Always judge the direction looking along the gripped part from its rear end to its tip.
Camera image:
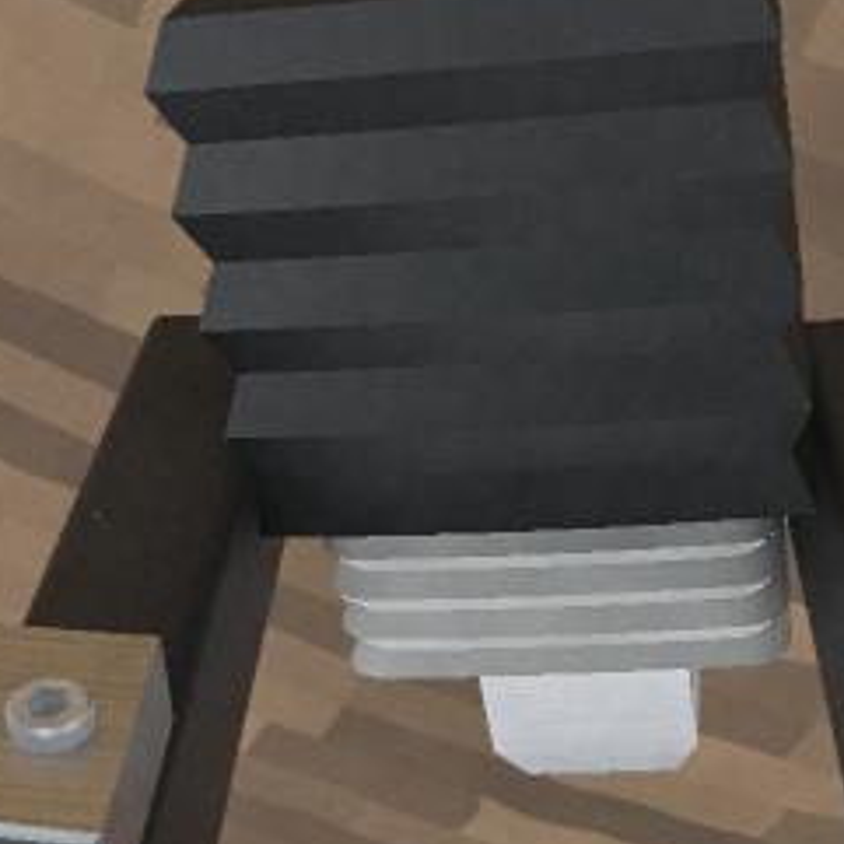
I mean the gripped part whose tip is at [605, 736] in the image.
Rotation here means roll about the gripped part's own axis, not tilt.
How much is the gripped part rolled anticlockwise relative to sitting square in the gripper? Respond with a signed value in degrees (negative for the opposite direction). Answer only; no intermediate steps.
-5.8
